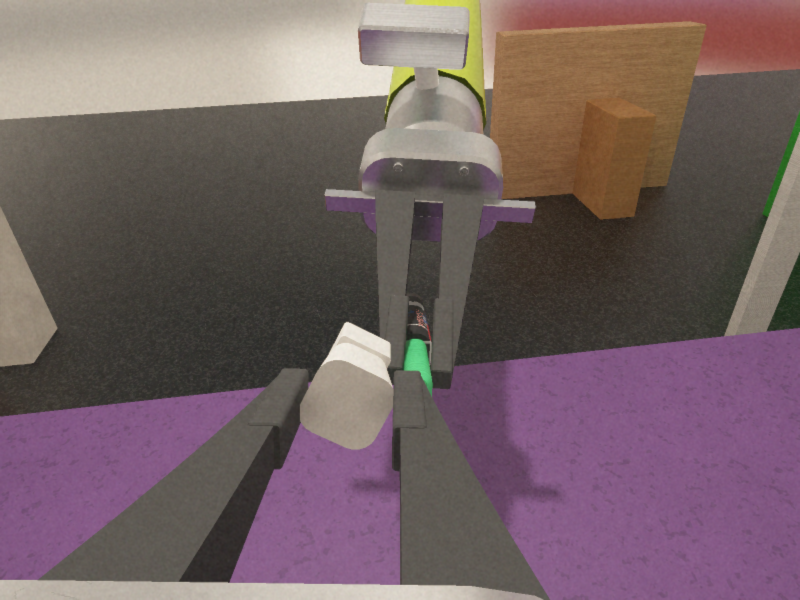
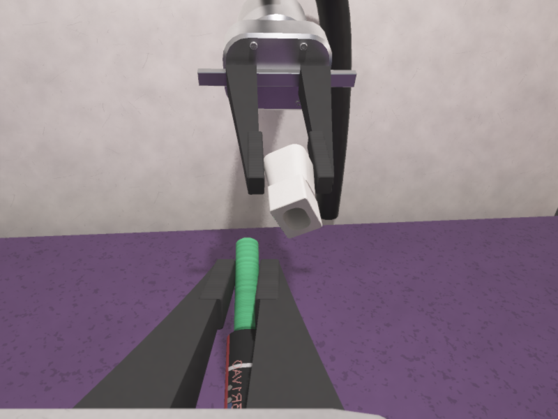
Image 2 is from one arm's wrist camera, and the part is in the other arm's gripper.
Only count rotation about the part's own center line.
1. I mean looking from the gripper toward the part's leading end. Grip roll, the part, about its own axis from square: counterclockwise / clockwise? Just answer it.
clockwise
